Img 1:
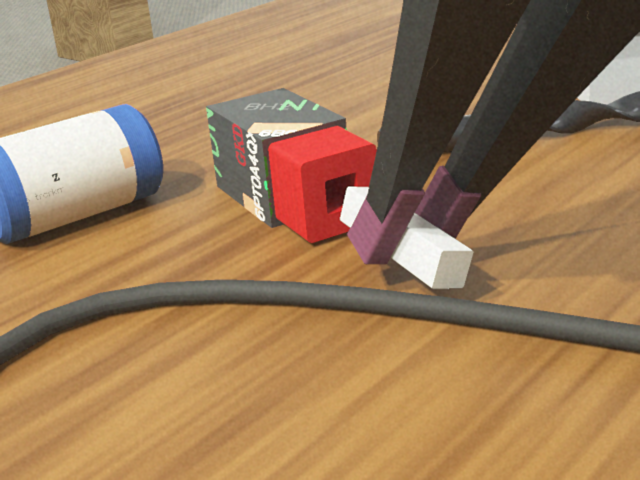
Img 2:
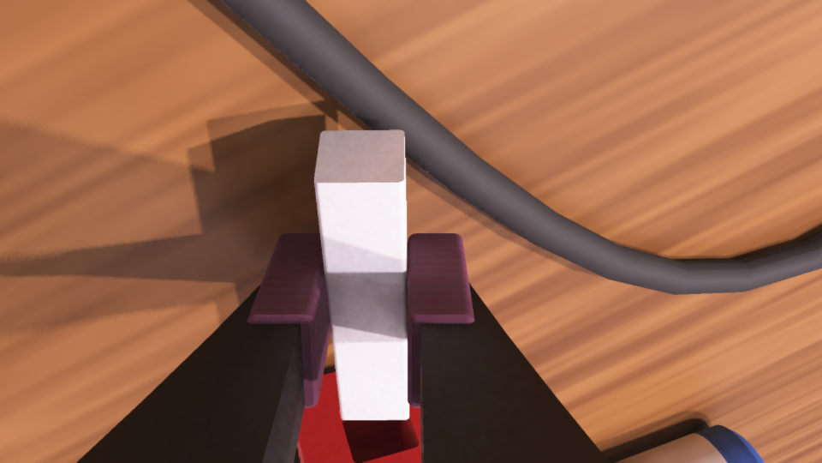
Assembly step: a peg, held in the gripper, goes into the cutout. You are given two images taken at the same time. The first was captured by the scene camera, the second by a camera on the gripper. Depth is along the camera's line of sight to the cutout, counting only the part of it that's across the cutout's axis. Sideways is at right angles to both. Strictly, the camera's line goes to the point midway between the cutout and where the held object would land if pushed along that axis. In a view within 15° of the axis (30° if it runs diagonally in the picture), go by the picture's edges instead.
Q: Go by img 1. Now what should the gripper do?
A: Turn the peg 17° anticlockwise, as seen from its back end. Then guide it straight in.
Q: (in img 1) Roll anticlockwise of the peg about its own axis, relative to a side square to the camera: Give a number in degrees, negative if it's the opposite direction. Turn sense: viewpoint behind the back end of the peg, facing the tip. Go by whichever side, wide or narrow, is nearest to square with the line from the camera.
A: +27
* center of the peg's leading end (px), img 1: x=358, y=204
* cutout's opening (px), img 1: x=341, y=193
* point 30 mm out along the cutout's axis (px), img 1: x=401, y=230
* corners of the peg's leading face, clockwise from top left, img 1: x=347, y=186, x=377, y=188, x=369, y=221, x=339, y=220
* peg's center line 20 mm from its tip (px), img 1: x=399, y=232
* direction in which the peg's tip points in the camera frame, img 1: [-0.48, -0.39, 0.78]
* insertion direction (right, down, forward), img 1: [-0.49, -0.35, 0.80]
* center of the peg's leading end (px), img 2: x=376, y=392
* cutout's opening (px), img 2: x=378, y=427
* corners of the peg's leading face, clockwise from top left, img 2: x=344, y=365, x=409, y=365, x=409, y=419, x=340, y=420
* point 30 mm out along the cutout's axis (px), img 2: x=370, y=297
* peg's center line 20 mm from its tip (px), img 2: x=369, y=297
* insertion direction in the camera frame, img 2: [0.01, 0.72, 0.70]
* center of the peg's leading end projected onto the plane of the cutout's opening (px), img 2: x=378, y=426
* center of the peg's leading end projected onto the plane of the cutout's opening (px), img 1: x=342, y=194
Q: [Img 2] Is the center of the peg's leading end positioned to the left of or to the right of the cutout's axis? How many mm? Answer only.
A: 0 mm
